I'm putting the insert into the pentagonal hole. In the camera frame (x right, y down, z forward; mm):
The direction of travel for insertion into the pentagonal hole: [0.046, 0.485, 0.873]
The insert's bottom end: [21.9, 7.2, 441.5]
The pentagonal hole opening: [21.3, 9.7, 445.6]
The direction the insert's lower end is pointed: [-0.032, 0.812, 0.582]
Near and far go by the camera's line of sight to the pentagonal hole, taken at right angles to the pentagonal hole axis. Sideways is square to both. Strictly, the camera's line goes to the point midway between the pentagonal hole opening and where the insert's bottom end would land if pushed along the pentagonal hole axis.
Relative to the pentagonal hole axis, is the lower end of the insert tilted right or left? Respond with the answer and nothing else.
Left
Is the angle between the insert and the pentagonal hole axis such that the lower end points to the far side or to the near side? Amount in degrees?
25° to the near side
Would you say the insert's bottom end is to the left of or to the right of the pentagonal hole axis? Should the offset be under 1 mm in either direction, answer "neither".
neither
